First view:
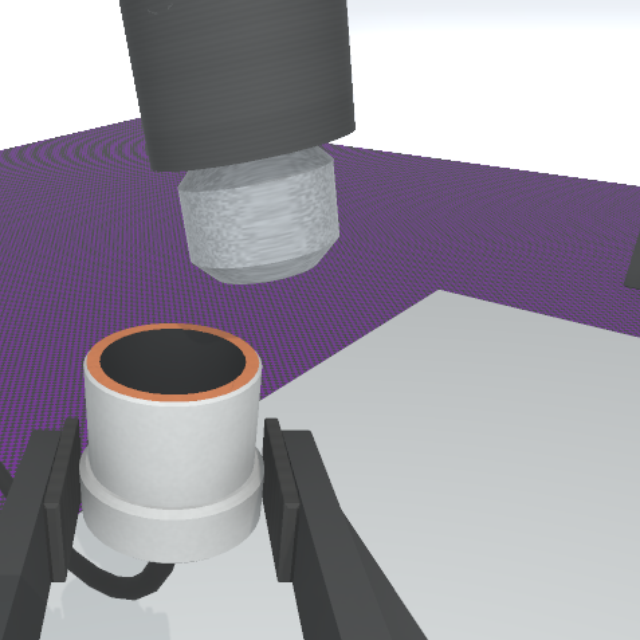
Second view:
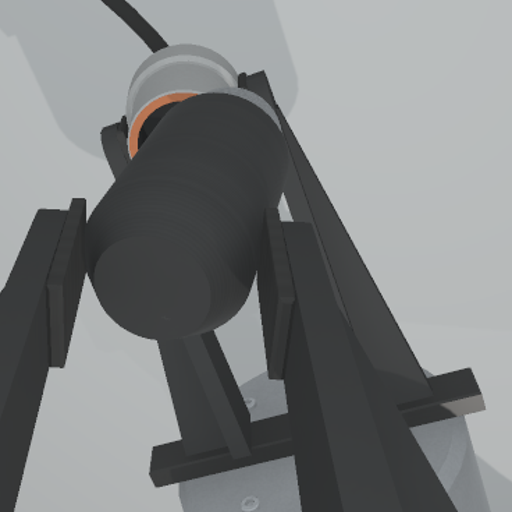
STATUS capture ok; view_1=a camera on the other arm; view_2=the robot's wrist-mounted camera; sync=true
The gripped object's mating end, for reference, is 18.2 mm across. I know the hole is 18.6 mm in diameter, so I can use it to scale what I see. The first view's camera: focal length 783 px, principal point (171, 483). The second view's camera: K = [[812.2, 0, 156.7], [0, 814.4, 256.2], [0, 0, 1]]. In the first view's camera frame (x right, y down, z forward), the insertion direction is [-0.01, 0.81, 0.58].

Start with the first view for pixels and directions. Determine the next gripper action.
Tilt the gripped object's tail end 12° right and 6° closer to the camera, pivoting on its tip. Move the gripped object 11.2 mm left and 4.7 mm closer to the camera. Then push it straight in.
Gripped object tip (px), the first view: (266, 268)
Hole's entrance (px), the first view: (172, 359)
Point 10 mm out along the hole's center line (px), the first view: (173, 283)
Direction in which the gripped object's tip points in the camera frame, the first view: [0.19, 0.86, 0.47]
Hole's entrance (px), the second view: (184, 144)
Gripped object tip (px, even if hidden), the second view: (234, 130)
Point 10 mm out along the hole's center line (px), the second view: (183, 167)
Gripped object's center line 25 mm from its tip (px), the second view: (204, 187)
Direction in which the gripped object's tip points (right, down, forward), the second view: [0.27, -0.49, 0.83]
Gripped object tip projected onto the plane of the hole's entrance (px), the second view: (232, 108)
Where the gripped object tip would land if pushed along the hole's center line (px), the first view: (260, 346)
